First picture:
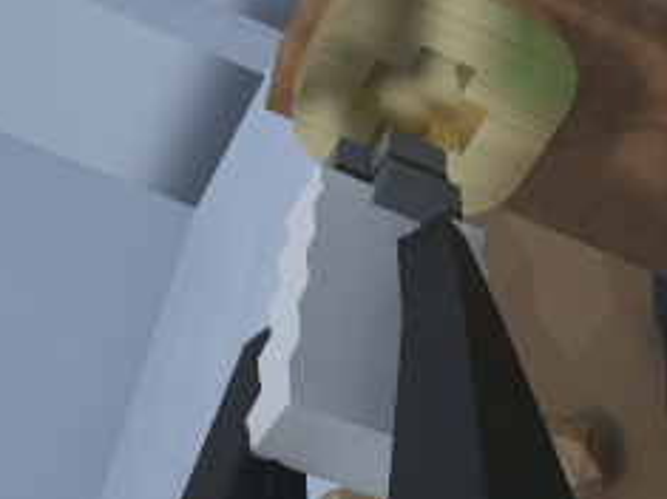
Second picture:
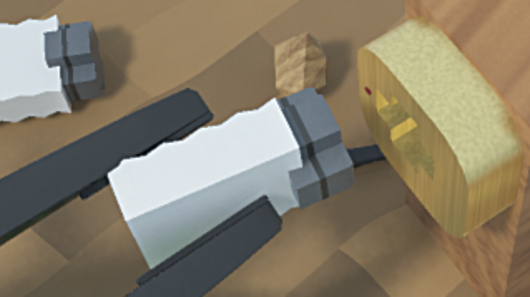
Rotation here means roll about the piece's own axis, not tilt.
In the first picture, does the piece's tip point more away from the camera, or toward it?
Away
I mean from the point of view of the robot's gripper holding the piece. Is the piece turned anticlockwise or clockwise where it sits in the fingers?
Anticlockwise
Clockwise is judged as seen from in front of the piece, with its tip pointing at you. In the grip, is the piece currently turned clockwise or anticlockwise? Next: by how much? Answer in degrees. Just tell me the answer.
26 degrees clockwise
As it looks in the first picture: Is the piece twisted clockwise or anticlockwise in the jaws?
Anticlockwise
